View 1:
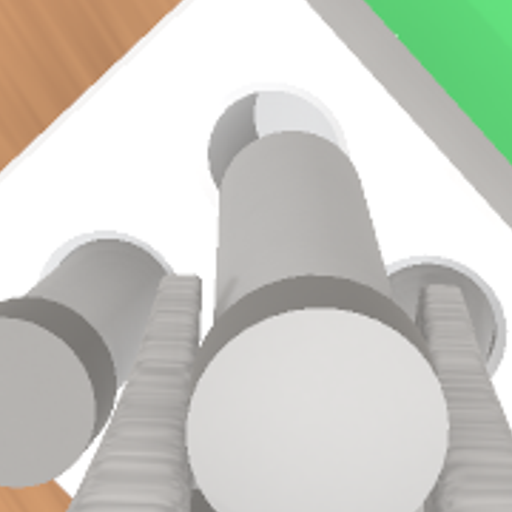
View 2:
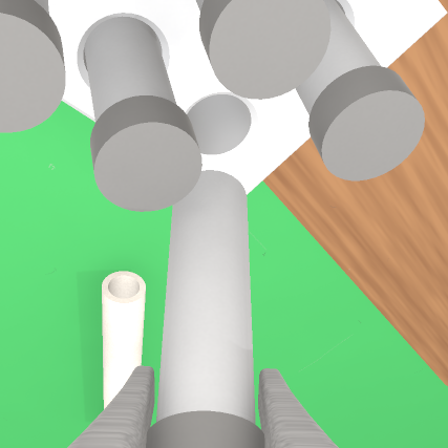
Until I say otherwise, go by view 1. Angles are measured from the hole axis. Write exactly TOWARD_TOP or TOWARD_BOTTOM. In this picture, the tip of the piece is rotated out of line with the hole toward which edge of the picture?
TOWARD_TOP
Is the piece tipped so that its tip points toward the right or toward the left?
Its tip points toward the left.
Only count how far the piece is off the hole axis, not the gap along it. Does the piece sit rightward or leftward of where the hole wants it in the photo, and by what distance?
Rightward, 8 mm
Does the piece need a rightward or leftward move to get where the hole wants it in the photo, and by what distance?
Leftward, 8 mm
